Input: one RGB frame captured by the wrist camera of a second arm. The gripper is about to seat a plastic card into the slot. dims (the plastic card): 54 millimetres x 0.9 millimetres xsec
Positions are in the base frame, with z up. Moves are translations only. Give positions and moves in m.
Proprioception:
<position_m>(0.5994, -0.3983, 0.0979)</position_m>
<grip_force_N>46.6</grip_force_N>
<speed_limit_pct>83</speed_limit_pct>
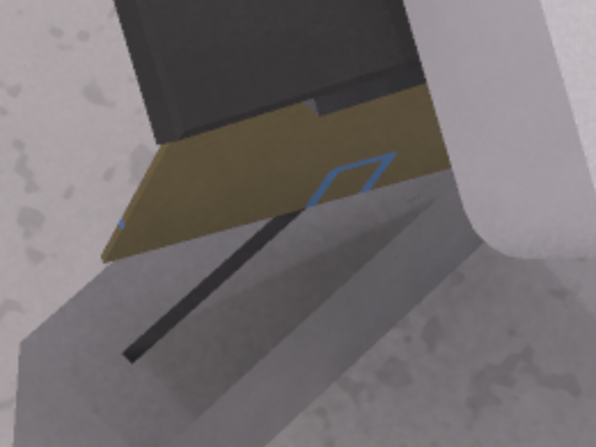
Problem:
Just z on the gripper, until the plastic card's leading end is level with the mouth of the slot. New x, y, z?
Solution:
(0.5994, -0.3983, 0.0930)
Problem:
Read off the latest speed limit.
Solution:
83%
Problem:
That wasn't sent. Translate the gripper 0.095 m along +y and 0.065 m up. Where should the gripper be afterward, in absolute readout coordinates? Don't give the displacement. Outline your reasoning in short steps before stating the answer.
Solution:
Now at (0.5994, -0.3983, 0.0979)
Move by (0.0000, 0.0950, 0.0650)
x: 0.5994 + 0.0000 = 0.5994
y: -0.3983 + 0.0950 = -0.3033
z: 0.0979 + 0.0650 = 0.1629
So: (0.5994, -0.3033, 0.1629)
